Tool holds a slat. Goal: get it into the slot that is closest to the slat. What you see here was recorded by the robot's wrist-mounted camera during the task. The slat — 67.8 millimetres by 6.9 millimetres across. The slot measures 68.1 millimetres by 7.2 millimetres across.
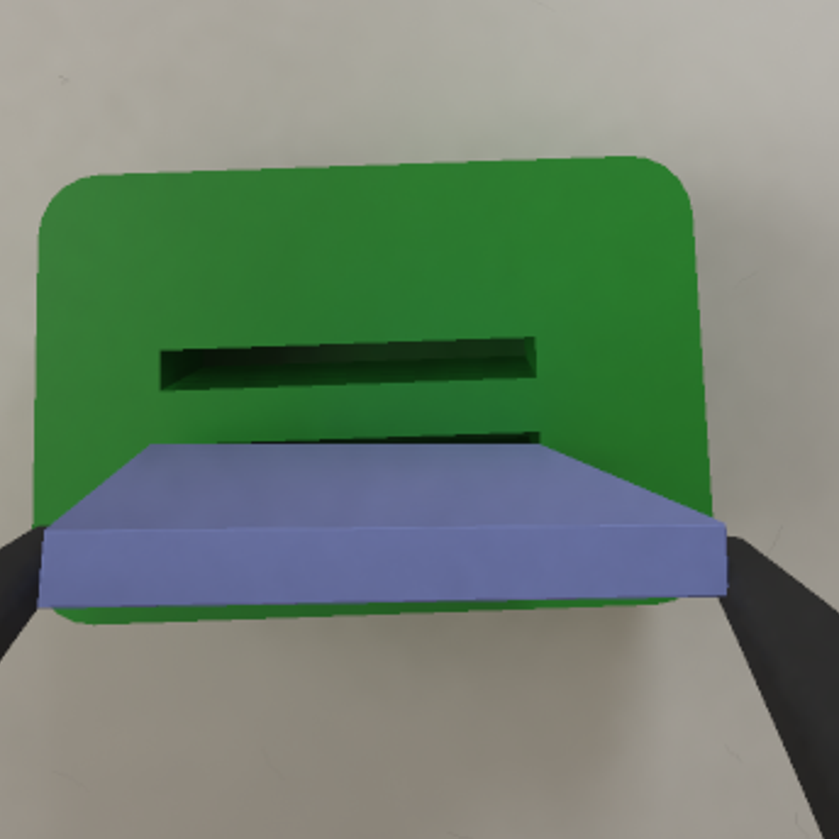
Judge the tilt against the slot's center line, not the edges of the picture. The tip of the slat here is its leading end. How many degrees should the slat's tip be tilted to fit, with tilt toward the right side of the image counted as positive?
8°
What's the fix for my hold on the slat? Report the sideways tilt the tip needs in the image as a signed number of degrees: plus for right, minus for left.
8°
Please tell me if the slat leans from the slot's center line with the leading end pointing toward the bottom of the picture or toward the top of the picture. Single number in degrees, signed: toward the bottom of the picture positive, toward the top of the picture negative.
5
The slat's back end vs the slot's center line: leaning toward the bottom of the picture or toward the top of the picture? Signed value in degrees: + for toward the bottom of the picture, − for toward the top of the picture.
-5
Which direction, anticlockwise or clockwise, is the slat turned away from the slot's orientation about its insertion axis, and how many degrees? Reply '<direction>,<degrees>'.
clockwise,3
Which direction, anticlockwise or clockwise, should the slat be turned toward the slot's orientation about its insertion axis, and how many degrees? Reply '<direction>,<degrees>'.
anticlockwise,3
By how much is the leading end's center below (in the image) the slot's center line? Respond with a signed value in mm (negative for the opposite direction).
0.0
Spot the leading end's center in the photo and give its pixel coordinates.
(347, 464)
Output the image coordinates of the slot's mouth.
(350, 459)
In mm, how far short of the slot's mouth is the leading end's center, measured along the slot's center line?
Hard to tell from nearly end-on: roughly 0 to 25 mm. A look from the side would help.
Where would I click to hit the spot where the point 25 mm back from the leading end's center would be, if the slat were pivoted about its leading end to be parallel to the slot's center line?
(333, 495)
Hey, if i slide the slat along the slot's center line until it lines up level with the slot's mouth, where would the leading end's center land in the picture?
(349, 459)
